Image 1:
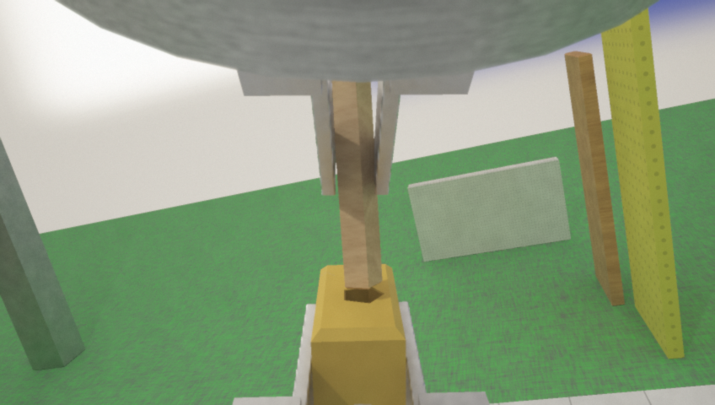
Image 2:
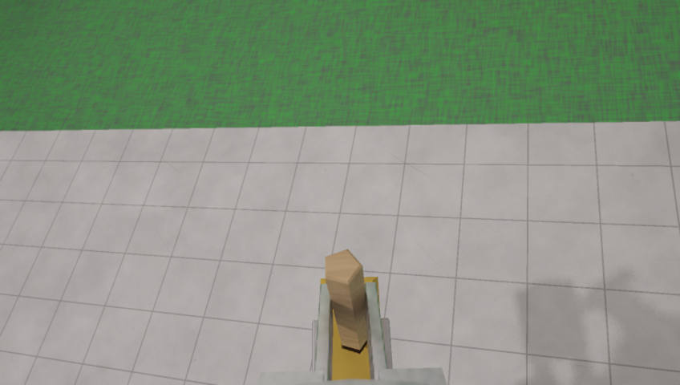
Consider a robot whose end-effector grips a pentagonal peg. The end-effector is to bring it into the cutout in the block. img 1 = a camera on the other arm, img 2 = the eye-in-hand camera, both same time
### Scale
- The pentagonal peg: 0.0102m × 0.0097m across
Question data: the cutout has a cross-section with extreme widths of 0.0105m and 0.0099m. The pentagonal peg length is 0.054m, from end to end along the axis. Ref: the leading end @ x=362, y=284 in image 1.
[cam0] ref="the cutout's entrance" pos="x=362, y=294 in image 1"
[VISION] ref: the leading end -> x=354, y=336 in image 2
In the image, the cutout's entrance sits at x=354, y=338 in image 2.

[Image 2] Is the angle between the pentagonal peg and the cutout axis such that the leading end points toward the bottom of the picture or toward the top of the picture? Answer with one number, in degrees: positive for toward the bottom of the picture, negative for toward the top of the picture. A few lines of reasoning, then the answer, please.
Leading end at x=354, y=336
50 mm back along its center line: x=343, y=272
If it were straight, that would be at x=351, y=287
The difference has a component of 14.8 px toward the top of the picture
At about 3.64 px/mm, that's 14.8 / 3.64 = 4.1 mm
Its rear end leans asin(4.1 / 50) = 5° that way, so its leading end points toward the bottom of the picture
So: +5
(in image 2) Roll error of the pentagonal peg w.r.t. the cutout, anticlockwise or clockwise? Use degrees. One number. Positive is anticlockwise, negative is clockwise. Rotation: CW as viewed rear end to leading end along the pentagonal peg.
0
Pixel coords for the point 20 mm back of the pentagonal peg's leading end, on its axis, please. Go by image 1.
x=357, y=208
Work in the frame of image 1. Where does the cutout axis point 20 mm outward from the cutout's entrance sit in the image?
x=360, y=220
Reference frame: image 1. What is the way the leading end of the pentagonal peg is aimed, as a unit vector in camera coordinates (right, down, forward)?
[0.07, 0.98, 0.18]
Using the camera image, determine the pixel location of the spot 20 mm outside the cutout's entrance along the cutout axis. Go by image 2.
x=353, y=322
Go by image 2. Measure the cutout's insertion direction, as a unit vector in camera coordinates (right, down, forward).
[0.05, 0.49, 0.87]
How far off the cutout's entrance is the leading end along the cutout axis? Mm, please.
2.8 mm
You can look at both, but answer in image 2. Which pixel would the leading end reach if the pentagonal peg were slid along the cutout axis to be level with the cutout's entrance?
x=354, y=338
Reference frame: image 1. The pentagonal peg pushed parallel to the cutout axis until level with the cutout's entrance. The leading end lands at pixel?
x=362, y=294
